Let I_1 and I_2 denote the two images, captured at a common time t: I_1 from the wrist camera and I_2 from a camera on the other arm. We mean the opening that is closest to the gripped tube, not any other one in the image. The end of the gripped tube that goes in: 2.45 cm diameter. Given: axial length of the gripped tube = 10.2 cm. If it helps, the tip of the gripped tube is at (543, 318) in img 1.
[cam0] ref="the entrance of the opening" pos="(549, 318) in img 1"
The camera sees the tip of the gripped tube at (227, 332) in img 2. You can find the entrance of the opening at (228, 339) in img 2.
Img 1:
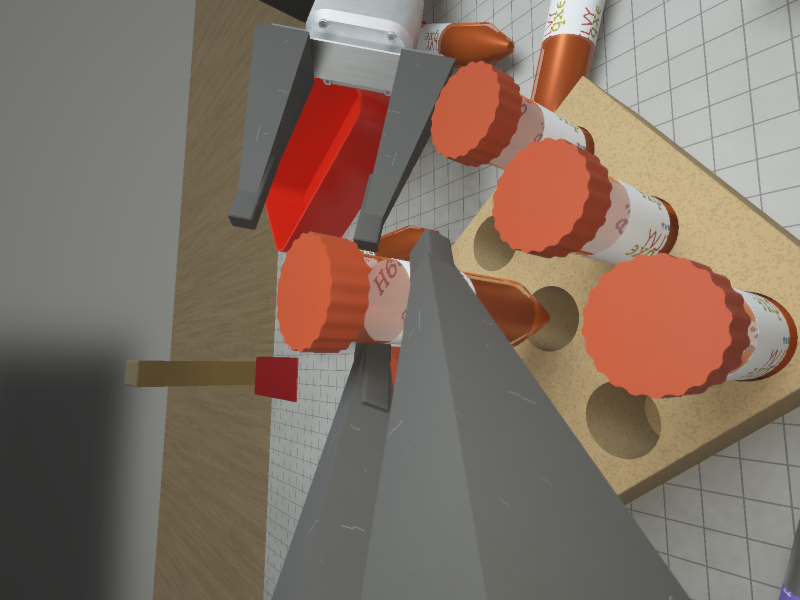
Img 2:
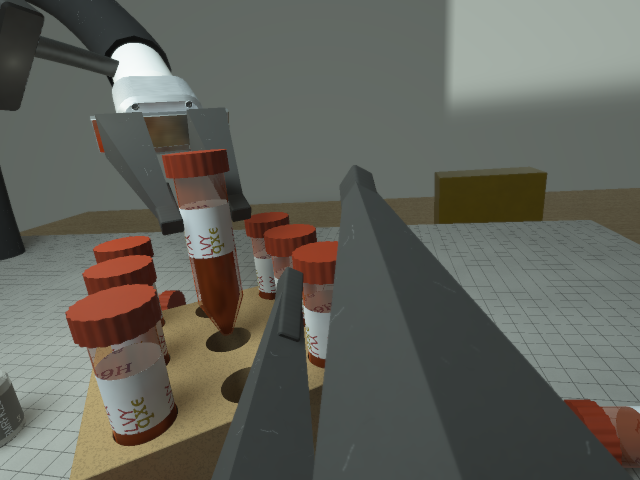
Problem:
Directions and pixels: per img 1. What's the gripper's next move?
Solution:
It's lined up and straight, so guide it straight in.
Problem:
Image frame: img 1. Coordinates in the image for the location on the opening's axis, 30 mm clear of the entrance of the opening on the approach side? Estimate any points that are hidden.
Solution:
(498, 313)
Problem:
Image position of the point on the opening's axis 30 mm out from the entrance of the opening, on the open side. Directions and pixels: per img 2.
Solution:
(220, 292)
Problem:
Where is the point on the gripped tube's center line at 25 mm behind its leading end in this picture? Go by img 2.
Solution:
(220, 293)
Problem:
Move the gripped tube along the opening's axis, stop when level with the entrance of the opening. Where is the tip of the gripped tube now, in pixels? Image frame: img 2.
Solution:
(228, 338)
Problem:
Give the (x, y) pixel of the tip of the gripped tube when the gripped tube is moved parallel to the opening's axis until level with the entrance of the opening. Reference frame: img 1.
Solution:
(549, 318)
